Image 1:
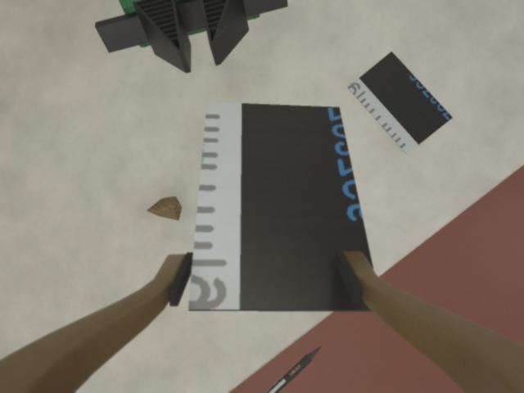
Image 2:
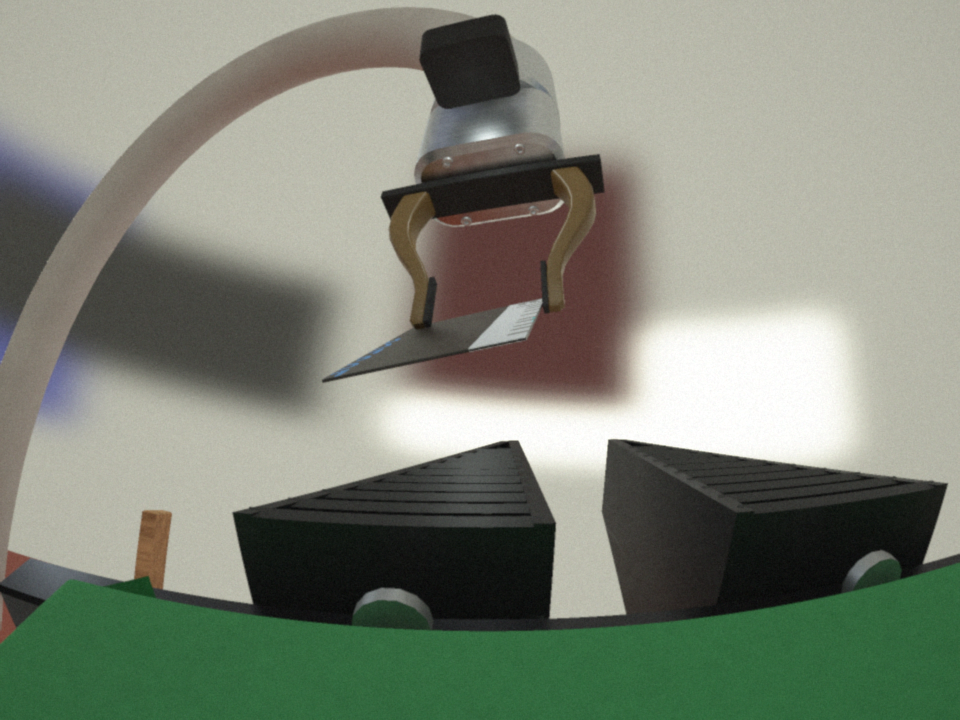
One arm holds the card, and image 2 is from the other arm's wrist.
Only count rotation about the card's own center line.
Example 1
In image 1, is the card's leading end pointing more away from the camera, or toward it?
Away

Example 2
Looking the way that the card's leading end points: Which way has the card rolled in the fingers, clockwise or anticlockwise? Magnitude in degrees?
Clockwise, 5°

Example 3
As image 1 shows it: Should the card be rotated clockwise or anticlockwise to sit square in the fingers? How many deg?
Anticlockwise, 5°
